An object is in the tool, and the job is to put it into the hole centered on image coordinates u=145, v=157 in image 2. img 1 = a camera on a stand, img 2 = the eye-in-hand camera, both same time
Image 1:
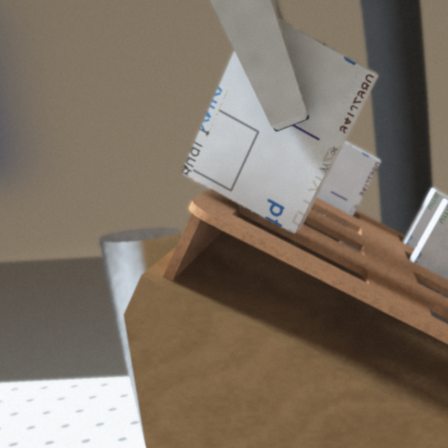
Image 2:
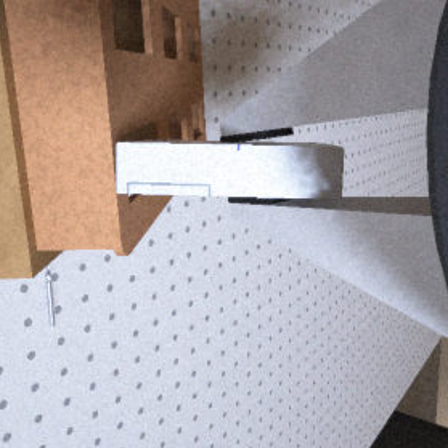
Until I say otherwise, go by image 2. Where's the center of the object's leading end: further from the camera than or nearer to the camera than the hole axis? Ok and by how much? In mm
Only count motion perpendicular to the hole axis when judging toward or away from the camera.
nearer, 23.3 mm
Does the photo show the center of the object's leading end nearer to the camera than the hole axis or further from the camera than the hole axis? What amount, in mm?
nearer, 23.3 mm
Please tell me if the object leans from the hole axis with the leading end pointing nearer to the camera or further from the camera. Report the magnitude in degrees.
nearer, 1°
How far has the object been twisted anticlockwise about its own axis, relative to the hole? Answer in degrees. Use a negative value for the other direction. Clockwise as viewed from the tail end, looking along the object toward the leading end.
-6
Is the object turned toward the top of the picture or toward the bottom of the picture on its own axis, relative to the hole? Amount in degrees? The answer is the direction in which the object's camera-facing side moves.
up, 6°
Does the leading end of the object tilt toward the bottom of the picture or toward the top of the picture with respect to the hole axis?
up
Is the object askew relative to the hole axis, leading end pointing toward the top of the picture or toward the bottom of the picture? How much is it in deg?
up, 3°
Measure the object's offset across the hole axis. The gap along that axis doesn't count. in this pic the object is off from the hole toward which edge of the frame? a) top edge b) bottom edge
b
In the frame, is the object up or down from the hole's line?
It's down from the line in the frame.
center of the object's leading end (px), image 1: (242, 201)
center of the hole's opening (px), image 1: (303, 243)
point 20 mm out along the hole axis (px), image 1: (331, 188)
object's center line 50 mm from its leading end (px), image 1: (312, 54)
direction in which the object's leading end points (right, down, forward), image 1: [-0.47, 0.83, 0.30]
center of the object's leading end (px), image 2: (135, 162)
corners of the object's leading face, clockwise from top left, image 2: (116, 144), (150, 141), (150, 177), (116, 191)
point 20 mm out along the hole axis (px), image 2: (205, 155)
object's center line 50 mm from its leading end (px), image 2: (315, 167)
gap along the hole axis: 2.8 mm
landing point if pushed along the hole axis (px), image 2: (126, 163)
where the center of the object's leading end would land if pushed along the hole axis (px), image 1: (239, 209)
